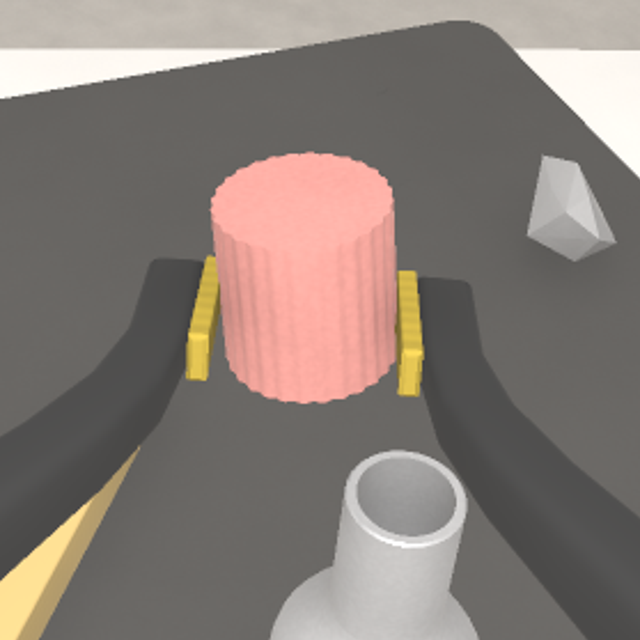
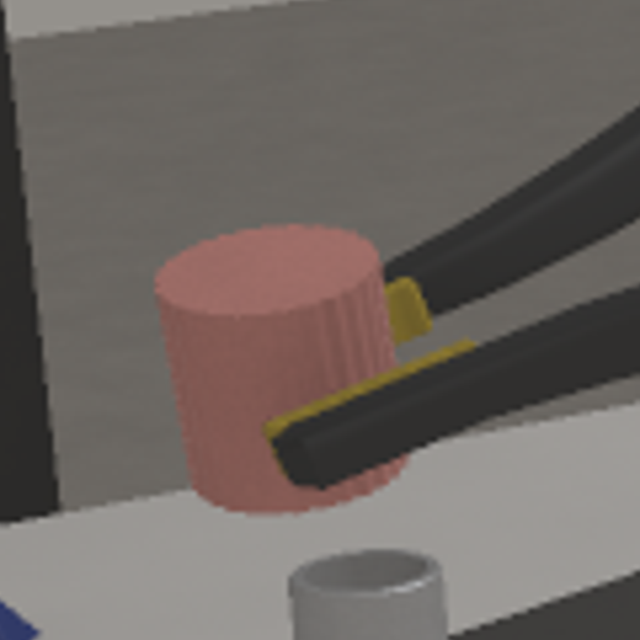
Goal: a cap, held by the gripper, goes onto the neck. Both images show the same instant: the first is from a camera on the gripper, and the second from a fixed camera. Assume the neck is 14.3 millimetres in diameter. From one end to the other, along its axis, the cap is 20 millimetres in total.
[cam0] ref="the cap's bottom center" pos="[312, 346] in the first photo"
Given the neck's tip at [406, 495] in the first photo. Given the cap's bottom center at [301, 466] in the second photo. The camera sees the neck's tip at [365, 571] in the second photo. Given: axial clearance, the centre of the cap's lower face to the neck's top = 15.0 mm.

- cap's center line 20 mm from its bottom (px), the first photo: [301, 199]
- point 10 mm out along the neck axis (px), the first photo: [417, 437]
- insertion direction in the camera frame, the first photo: [-0.08, 0.80, 0.59]
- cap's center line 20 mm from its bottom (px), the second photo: [266, 269]
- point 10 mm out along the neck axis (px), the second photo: [355, 471]
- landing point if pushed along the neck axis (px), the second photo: [316, 620]
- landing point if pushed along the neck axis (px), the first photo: [301, 436]
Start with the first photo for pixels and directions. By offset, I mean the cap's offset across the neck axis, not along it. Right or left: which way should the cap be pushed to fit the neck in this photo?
It should be pushed to the right.
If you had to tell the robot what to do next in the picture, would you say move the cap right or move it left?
I'd say move it right.
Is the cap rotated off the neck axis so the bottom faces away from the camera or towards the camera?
towards
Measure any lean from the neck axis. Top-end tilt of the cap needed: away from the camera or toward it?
The top end needs tilting 5° toward the camera.
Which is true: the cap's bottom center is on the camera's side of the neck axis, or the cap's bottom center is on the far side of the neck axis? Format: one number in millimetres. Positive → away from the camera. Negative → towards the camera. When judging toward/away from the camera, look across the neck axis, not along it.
+6.3
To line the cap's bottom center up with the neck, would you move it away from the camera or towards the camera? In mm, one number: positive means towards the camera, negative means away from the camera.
+6.3
